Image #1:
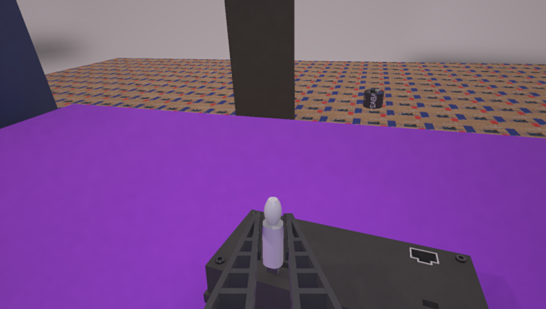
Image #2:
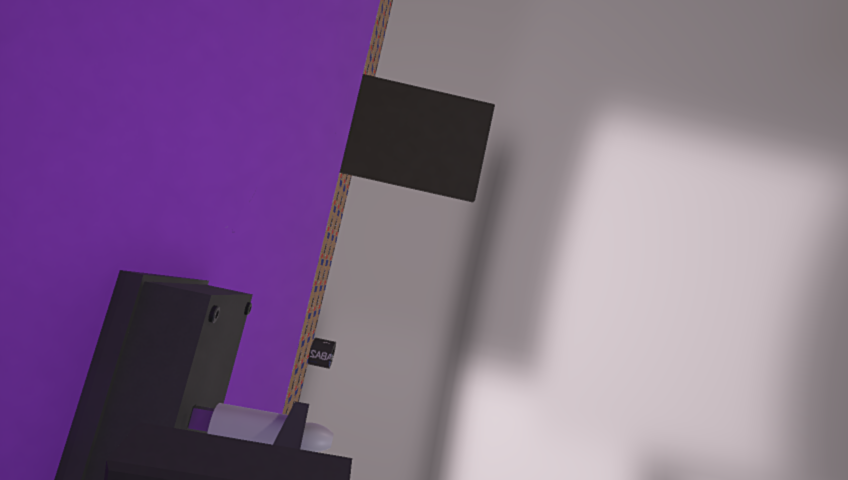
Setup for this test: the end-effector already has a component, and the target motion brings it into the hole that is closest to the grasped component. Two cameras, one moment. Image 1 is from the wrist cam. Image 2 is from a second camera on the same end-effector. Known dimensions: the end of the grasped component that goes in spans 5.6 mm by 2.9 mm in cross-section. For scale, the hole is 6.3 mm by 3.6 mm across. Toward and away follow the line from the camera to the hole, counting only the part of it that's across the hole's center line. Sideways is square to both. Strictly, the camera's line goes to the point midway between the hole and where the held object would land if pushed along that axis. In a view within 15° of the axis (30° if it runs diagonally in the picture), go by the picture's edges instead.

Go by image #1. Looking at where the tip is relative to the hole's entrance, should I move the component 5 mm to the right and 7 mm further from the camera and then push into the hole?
Yes. It's already straight, so go ahead.

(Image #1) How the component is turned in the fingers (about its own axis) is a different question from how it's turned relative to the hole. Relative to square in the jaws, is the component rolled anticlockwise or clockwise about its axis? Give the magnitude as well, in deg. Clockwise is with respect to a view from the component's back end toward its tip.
clockwise, 20.9°

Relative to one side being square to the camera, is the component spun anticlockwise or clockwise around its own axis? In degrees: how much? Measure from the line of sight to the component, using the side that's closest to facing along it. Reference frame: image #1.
Unclear from this view: probably between 43.0° clockwise and 13.0° clockwise. I'd look again from closer, or from another side.

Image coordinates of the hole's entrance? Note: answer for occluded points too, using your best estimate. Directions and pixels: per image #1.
[283, 264]

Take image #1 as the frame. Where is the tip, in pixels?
[273, 271]

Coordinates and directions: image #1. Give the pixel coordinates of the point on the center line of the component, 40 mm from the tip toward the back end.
[272, 199]

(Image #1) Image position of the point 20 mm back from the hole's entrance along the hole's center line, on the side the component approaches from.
[284, 232]

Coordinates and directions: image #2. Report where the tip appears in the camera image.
[192, 416]

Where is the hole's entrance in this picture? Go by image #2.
[191, 416]

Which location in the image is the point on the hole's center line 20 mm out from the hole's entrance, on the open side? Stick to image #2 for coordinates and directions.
[258, 427]

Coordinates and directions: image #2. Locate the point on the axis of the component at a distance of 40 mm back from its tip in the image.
[331, 440]

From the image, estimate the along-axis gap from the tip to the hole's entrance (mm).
2 mm

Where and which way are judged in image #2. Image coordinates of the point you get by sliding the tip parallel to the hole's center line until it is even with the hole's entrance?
[183, 415]

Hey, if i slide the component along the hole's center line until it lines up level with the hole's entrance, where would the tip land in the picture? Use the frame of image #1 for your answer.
[273, 275]
